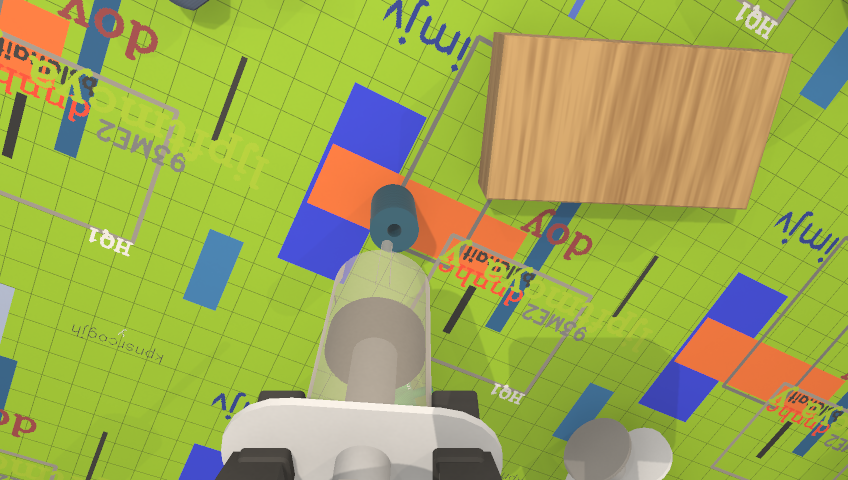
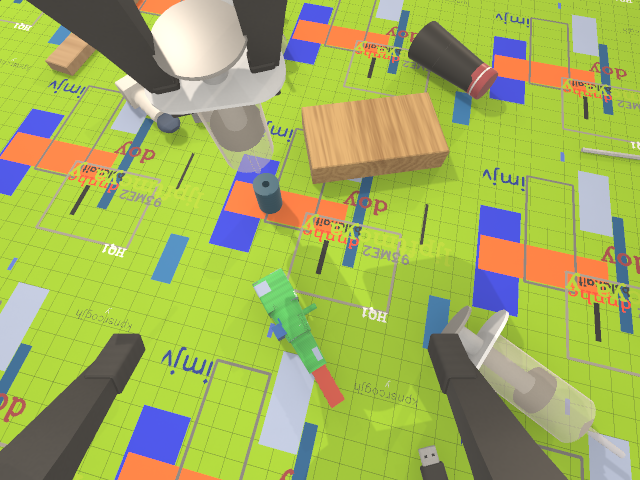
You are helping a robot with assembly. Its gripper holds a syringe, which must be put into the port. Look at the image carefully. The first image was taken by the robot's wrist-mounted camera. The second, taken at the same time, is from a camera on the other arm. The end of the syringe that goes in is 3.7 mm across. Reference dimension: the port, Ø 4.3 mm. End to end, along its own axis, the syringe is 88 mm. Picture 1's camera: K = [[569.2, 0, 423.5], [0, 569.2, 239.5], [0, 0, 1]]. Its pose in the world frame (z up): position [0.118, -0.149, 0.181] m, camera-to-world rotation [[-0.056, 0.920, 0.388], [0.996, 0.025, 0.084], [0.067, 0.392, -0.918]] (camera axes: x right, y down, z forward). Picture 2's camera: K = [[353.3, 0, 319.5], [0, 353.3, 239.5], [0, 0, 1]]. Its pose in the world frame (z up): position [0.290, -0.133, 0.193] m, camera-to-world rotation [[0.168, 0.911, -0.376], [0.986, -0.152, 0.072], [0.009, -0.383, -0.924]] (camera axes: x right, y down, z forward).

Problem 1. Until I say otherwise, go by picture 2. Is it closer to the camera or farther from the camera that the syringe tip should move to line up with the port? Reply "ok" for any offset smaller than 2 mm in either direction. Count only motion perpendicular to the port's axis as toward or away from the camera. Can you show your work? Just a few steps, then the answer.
Picture 2: tip at (258, 170), port at (265, 184)
Picture 1: tip at (387, 244), port at (394, 230)
Let g be the gap along the axis, d the offset away from picture 2's camera, and s the offset to the right in picture 2
s ≈ -2.2 mm
In picture 2 it looks 7.5 mm out along the axis: 0.54 g + 0.84 d + 0.01 s = 7.5
In picture 1 it looks 3.8 mm out along the axis: 0.38 g - 0.93 d - 0.03 s = 3.8
Solving: g = 12.3 mm, d = 1.0 mm
=> ok

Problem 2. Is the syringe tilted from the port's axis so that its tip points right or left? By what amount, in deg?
Right, 4°

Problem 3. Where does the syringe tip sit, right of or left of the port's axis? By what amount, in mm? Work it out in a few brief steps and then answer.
Tip at (258, 170), port at (265, 184)
Gap along the axis ≈ 12.4 mm
Pushed straight in, it lands at (261, 183)
Its miss has a component of 3.9 px left
Scale that way ≈ 1.8 px/mm
Offset = 3.9 / 1.8 = 2.2 mm
=> Left, 2.2 mm

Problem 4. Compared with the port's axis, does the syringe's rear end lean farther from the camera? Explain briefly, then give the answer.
If it were straight, the syringe would be seen about 35° from end-on
It's seen about 28° from end-on
Its rear end leans 35 - 28 = 7° closer to the camera, so its tip points farther from the camera
=> No
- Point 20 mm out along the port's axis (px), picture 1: (395, 258)
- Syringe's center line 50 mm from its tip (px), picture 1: (373, 370)
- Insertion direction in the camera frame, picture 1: [-0.07, -0.39, 0.92]
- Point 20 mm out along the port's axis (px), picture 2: (260, 163)
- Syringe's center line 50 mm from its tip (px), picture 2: (232, 114)
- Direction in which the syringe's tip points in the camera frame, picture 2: [0.03, 0.25, 0.97]
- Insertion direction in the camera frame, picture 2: [-0.01, 0.38, 0.92]
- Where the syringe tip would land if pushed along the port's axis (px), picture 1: (386, 227)
